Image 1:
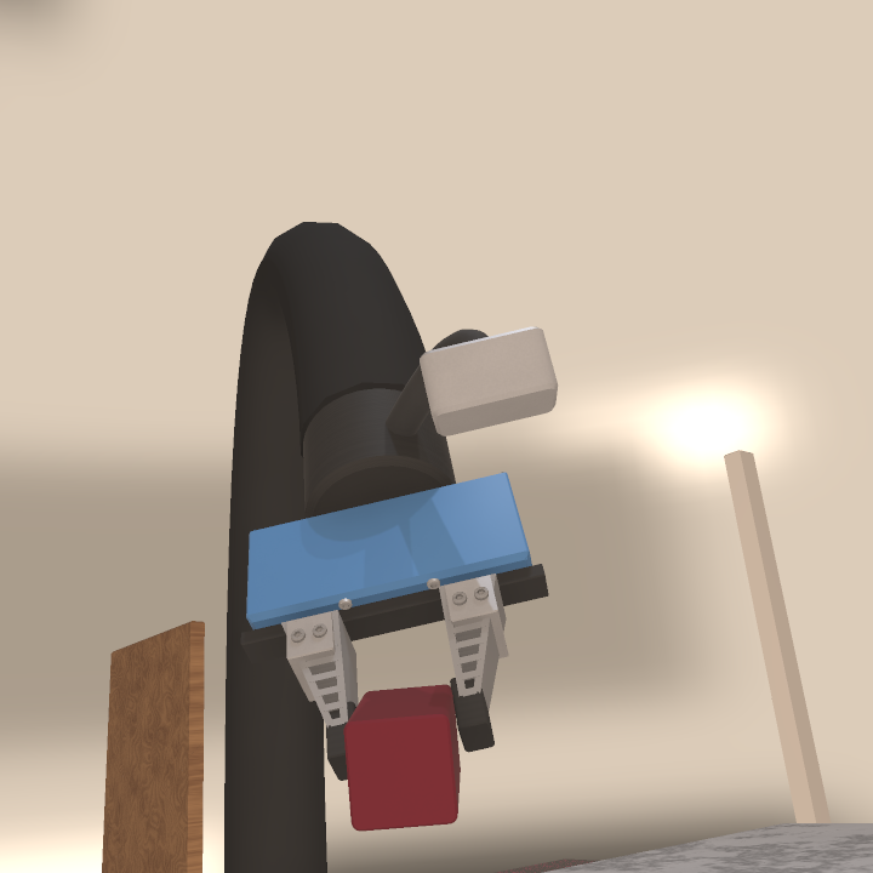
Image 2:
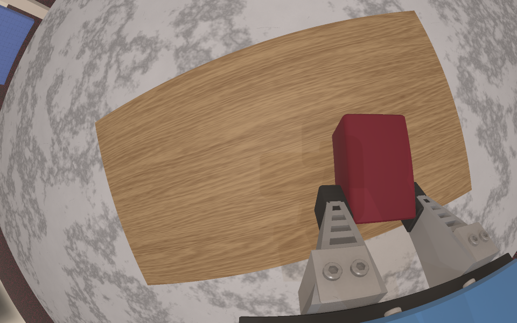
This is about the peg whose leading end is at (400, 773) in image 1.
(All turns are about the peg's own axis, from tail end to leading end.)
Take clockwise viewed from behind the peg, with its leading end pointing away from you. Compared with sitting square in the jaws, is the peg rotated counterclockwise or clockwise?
counterclockwise
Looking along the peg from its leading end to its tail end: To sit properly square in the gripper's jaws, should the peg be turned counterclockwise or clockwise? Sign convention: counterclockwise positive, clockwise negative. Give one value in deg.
8
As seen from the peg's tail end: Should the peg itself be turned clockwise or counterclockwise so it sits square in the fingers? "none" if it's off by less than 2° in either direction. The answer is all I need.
clockwise
